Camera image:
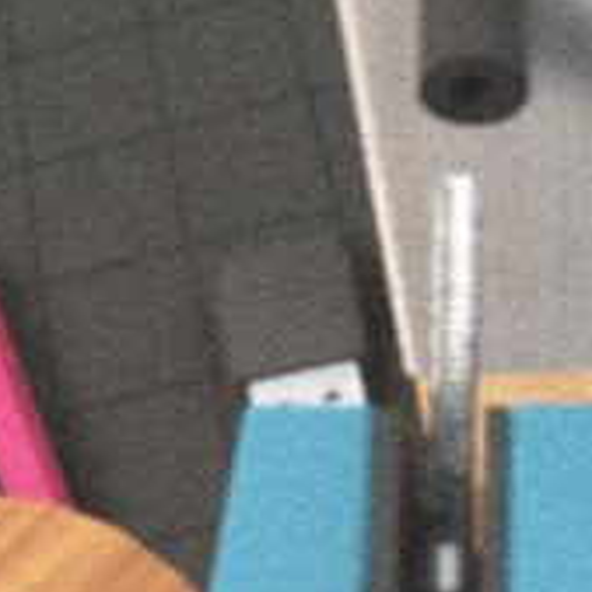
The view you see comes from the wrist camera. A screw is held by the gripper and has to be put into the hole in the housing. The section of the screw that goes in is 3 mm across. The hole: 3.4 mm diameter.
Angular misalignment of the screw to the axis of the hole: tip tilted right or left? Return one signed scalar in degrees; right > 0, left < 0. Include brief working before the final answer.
Tip at x=458, y=188
20 mm back along its center line: x=450, y=485
If it were straight, that would be at x=458, y=484
The difference has a component of 7.2 px left
At about 17.97 px/mm, that's 7.2 / 17.97 = 0.4 mm
Its rear end leans asin(0.4 / 20) = 1° that way, so its tip points right
Final answer: 1
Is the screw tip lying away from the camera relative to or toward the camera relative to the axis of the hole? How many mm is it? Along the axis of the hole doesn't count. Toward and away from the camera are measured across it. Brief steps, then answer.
Tip at x=458, y=188, hole at x=473, y=92
Gap along the axis ≈ 8.7 mm
Pushed straight in, it lands at x=459, y=79
Its miss has a component of 13.1 px toward the camera
Scale that way ≈ 9.58 px/mm
Offset = 13.1 / 9.58 = 1.4 mm
Final answer: Toward, 1.4 mm
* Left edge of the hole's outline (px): x=447, y=92
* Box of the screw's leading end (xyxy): [435, 175, 482, 201]
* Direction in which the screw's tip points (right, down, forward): [0.00, -0.92, 0.40]
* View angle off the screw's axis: 55°
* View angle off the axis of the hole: 52°
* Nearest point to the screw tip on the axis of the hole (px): x=473, y=201
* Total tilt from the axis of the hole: 1°
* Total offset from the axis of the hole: 1.6 mm
